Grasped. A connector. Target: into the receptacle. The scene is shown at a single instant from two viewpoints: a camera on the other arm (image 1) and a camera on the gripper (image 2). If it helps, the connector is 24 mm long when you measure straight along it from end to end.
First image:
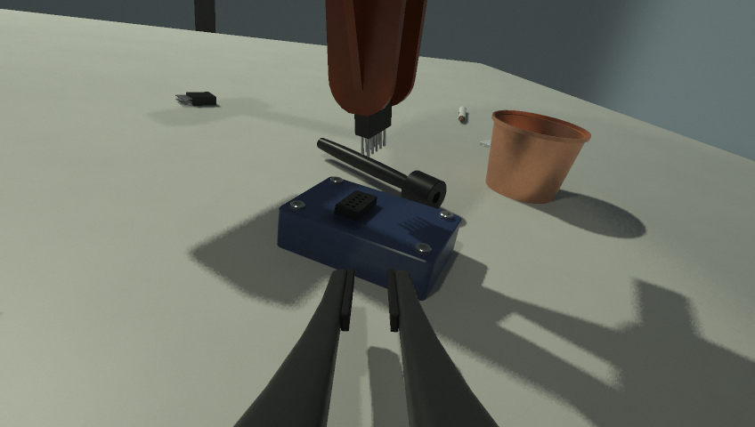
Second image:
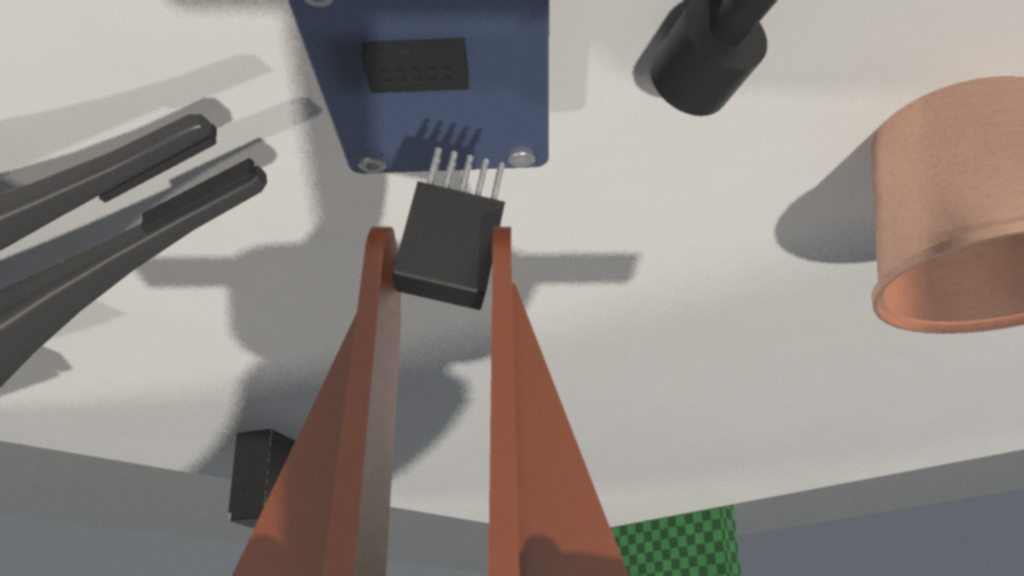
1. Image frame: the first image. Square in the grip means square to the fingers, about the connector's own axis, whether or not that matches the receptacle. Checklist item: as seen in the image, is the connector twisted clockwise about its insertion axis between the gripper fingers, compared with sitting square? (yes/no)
Yes
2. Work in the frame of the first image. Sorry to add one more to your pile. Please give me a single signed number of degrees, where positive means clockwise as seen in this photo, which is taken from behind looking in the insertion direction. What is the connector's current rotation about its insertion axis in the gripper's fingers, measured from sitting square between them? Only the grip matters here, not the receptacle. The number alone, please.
9
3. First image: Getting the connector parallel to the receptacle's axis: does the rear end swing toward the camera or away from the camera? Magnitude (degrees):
Away, 8°
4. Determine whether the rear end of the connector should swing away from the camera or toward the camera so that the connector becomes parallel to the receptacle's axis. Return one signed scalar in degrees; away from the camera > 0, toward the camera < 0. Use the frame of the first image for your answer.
+8
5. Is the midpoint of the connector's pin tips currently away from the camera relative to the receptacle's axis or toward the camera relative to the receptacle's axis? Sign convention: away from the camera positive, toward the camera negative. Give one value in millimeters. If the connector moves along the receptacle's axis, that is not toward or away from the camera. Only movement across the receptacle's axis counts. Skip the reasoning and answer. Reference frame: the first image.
+8.1
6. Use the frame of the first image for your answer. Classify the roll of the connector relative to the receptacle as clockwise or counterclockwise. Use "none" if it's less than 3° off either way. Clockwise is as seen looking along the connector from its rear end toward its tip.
Clockwise
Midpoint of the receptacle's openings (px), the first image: (357, 200)
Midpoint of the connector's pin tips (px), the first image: (373, 150)
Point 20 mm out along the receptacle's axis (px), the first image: (364, 148)
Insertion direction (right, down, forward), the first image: [-0.14, 0.88, 0.46]
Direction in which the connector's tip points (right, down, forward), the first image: [0.00, 0.81, 0.58]
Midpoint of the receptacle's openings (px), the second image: (416, 74)
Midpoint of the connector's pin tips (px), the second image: (469, 161)
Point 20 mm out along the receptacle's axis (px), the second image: (413, 177)
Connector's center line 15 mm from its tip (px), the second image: (450, 240)
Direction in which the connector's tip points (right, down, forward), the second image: [0.17, -0.86, 0.48]
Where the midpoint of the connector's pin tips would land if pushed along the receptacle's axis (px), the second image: (469, 72)
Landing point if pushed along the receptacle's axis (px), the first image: (367, 193)
